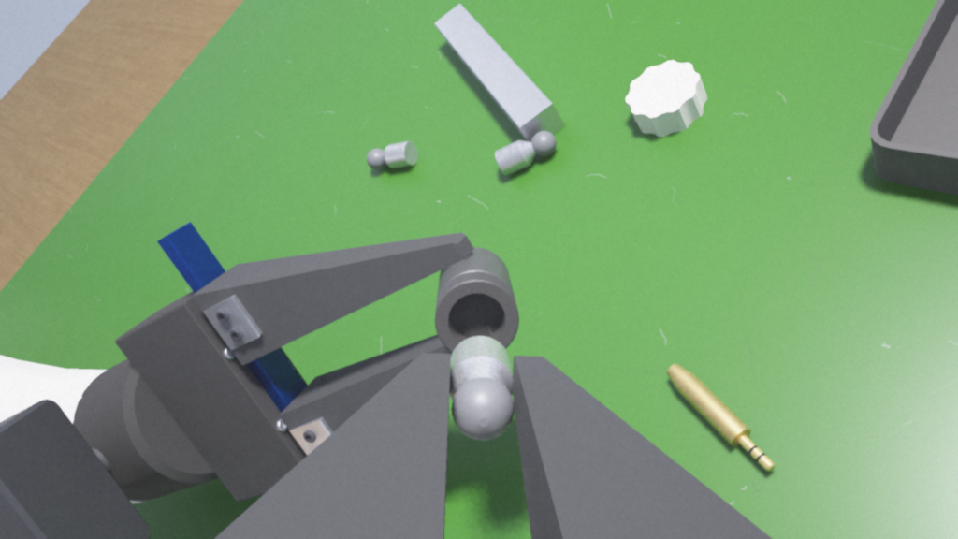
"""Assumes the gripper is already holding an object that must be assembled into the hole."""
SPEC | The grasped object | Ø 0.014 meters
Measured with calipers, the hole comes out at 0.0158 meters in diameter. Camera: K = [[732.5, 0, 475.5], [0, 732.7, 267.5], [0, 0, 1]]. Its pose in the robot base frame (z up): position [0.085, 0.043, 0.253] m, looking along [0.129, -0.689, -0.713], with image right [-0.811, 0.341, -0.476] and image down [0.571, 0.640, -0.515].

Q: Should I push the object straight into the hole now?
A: Yes. It's lined up and straight, so guide it straight in.

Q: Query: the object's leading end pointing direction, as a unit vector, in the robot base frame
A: [0.01, -0.83, -0.56]

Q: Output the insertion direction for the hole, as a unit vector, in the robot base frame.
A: [0.00, -0.83, -0.55]
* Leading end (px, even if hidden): (479, 363)
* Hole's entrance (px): (477, 320)
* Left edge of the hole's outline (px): (448, 322)
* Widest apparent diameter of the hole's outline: 58 px
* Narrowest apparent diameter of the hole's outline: 54 px
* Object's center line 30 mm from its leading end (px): (483, 420)
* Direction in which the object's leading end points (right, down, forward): [-0.02, -0.24, 0.97]
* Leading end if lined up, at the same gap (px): (479, 363)
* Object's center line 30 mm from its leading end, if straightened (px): (483, 421)
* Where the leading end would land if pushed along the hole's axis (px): (476, 321)
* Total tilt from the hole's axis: 0.4°
